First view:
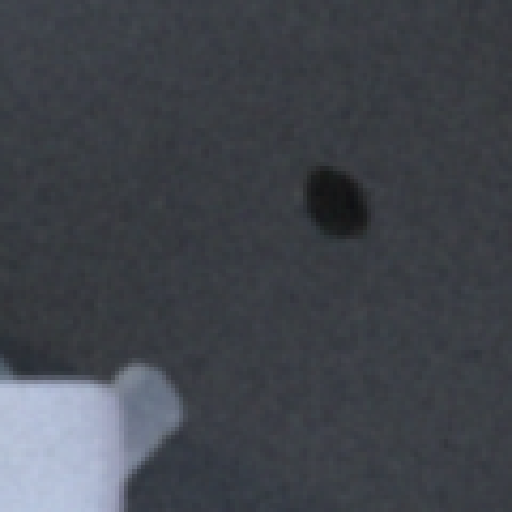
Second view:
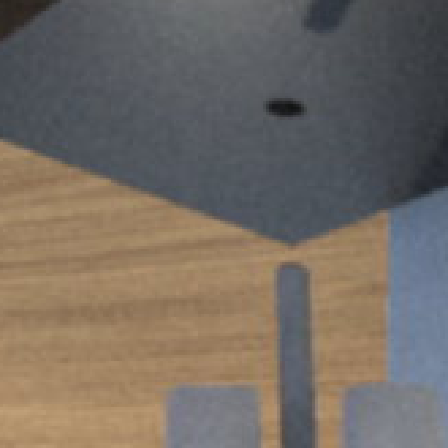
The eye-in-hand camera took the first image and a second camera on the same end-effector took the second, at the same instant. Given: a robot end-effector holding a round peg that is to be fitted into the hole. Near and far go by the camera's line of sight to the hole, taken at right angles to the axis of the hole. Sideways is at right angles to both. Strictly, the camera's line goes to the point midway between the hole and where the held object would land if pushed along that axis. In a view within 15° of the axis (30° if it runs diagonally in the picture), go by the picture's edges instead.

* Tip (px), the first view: (155, 393)
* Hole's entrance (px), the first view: (333, 206)
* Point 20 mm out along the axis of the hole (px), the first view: (171, 356)
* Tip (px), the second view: (291, 267)
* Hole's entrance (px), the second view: (285, 108)
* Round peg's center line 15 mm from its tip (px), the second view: (296, 396)
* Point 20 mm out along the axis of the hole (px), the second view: (279, 254)
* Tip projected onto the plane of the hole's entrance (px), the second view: (297, 109)
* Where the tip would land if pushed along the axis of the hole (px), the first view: (332, 228)
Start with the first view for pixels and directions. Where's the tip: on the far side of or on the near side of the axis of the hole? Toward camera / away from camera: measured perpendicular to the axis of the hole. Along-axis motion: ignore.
Far side
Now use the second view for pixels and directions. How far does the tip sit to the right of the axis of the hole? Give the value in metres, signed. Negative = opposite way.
0.002
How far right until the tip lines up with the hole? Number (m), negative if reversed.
-0.002
